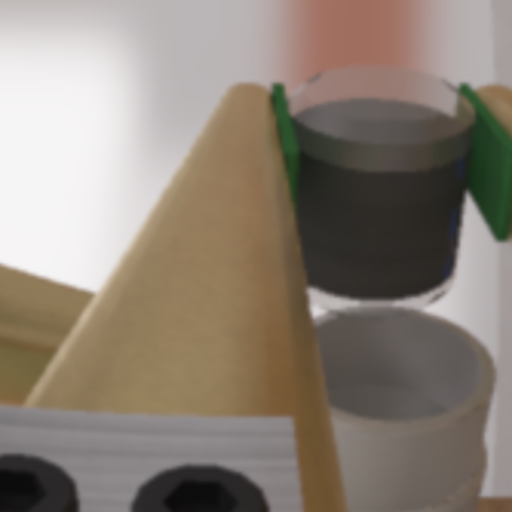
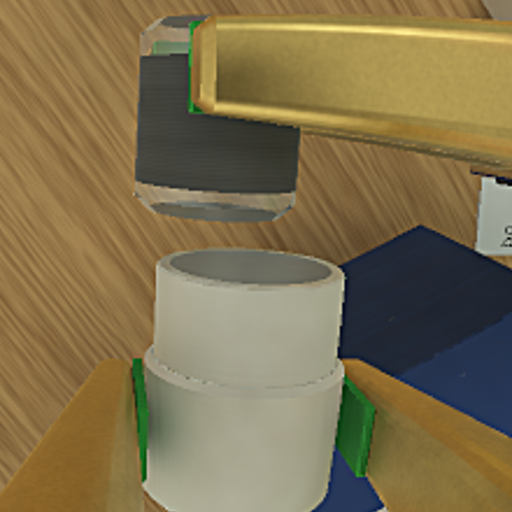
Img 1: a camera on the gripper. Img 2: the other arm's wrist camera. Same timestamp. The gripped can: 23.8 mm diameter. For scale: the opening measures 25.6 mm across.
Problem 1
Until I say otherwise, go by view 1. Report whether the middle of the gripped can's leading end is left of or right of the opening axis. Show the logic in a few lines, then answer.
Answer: Leading end at [366, 279], opening at [387, 361]
Gap along the axis ≈ 8.9 mm
Pushed straight in, it lands at [360, 332]
Its miss has a component of 31.0 px left
Scale that way ≈ 7.26 px/mm
Offset = 31.0 / 7.26 = 4.3 mm
=> left
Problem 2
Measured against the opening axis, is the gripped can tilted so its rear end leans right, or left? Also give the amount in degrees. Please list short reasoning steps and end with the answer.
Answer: Leading end at [366, 279]
20 mm back along its center line: [378, 146]
If it were straight, that would be at [379, 145]
The difference has a component of 1.3 px left
At about 7.79 px/mm, that's 1.3 / 7.79 = 0.2 mm
Its rear end leans asin(0.2 / 20) = 1° that way, so its leading end points right
=> 1° left
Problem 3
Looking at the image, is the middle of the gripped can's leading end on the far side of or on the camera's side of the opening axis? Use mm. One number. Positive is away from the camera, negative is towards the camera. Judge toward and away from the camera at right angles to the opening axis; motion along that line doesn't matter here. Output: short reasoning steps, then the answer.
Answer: View 1: leading end at [366, 279], opening at [387, 361]
View 2: leading end at [213, 211], opening at [251, 265]
Let g be the gap along the axis, d the offset away from view 1's camera, and s the offset to the right in view 1
s ≈ -4.3 mm
In view 1 it looks 11.0 mm out along the axis: 0.81 g + 0.58 d + 0.01 s = 11.0
In view 2 it looks -6.0 mm across the axis (right is positive): -0.99 d - 0.11 s = -6.0
Solving: g = 9.0 mm, d = 6.5 mm
=> 6.5
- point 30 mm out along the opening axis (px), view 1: [412, 160]
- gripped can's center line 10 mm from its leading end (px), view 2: [217, 143]
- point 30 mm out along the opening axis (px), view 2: [259, 72]
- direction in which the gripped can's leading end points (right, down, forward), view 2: [-0.04, 0.97, 0.24]
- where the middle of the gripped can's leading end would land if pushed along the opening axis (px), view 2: [211, 269]
